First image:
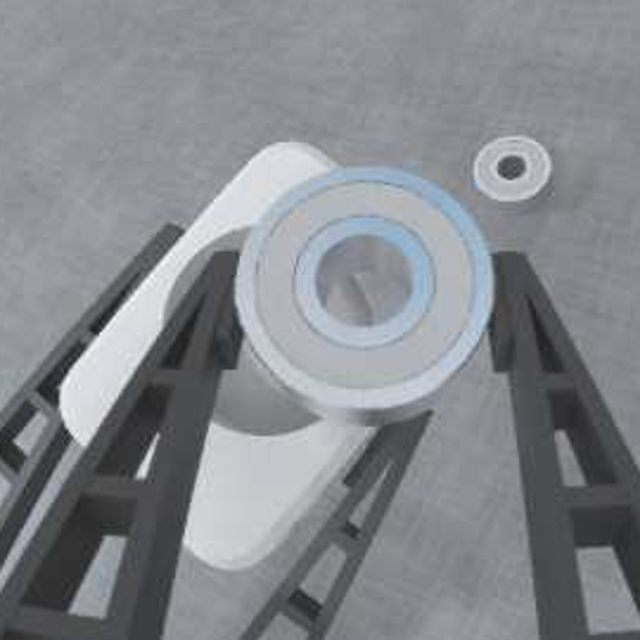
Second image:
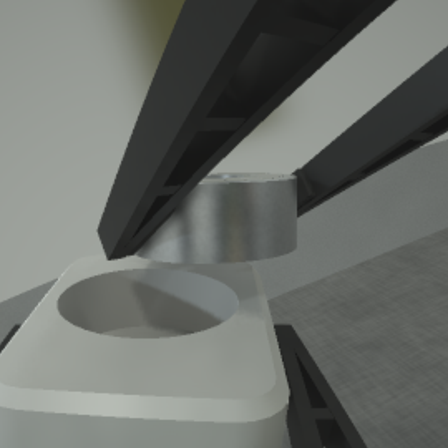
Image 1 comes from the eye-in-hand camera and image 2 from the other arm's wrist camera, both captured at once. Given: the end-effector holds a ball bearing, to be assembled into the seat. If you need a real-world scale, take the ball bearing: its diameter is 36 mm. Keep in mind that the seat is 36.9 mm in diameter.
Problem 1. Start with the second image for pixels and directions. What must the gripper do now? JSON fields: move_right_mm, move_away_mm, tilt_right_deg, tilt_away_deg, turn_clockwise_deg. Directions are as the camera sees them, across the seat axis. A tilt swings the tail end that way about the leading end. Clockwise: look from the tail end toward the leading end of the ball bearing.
{"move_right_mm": -13.8, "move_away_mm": -11.6, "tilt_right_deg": 4, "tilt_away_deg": -5, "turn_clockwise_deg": 0}
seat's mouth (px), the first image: (264, 327)
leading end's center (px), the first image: (368, 312)
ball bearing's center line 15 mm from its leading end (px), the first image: (364, 279)
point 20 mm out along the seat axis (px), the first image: (238, 303)
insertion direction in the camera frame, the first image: [0.01, 0.22, 0.97]
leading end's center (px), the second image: (214, 245)
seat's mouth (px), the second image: (147, 297)
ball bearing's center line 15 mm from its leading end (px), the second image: (211, 176)
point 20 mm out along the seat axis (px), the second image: (147, 200)
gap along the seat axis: 7.9 mm
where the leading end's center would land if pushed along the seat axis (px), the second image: (213, 279)
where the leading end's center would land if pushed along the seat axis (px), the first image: (370, 321)
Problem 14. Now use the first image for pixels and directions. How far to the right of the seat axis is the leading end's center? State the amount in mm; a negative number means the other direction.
18.0
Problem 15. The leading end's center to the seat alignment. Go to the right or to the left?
left
